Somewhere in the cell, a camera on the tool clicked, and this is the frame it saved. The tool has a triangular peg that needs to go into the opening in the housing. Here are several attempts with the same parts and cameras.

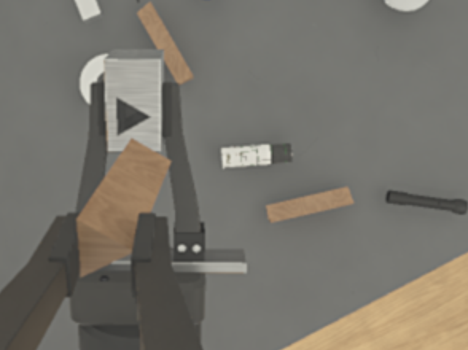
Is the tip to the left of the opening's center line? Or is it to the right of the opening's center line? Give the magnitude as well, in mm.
right, 12.2 mm

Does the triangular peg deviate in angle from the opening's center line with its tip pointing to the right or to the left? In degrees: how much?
right, 6 degrees
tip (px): [145, 160]

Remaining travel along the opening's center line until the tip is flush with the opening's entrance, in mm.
Unclear from nearly end-on: roughly 48 to 78 mm. A look from the side would help.

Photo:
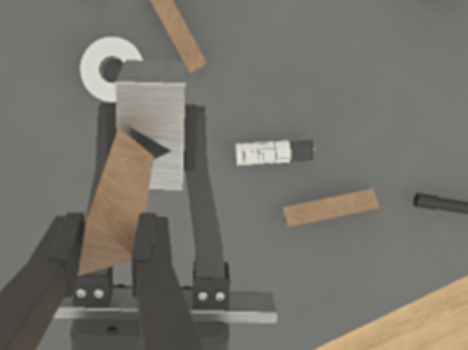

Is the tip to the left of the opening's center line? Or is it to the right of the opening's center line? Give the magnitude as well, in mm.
left, 6.1 mm

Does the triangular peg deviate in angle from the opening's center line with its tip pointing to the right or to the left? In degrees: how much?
0 degrees
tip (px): [128, 151]
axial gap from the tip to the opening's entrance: 1.7 mm
